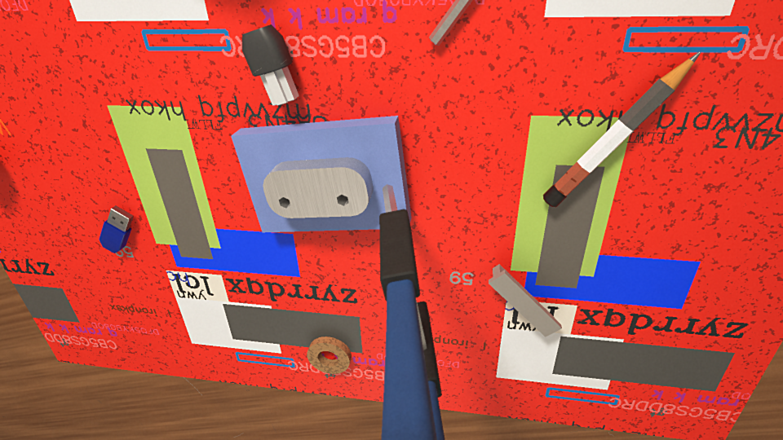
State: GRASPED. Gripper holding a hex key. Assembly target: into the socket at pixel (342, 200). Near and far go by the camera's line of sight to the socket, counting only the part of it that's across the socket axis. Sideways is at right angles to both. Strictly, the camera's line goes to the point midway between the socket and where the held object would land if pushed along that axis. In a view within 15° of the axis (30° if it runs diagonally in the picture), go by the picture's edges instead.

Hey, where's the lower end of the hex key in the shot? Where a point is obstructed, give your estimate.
[388, 189]

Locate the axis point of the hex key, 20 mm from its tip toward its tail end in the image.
[390, 205]

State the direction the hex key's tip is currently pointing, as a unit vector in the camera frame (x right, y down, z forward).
[-0.06, -0.40, 0.92]

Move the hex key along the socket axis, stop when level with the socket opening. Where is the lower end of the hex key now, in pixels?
[388, 187]

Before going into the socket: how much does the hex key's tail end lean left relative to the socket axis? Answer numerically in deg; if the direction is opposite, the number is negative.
-9

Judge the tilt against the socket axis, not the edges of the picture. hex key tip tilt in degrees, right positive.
-9

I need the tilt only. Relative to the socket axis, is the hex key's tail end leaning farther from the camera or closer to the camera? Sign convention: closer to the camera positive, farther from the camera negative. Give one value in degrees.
+13

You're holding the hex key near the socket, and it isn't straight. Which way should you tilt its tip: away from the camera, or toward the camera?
toward

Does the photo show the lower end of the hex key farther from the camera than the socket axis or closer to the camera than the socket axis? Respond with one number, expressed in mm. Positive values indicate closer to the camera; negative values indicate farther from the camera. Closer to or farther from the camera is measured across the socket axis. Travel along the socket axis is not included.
+17.0

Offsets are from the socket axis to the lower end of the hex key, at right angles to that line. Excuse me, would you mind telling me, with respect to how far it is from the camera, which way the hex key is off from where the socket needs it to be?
Too near the camera

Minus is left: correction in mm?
-17.5 mm

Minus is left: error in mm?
17.5 mm

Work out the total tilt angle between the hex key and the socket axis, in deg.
15°
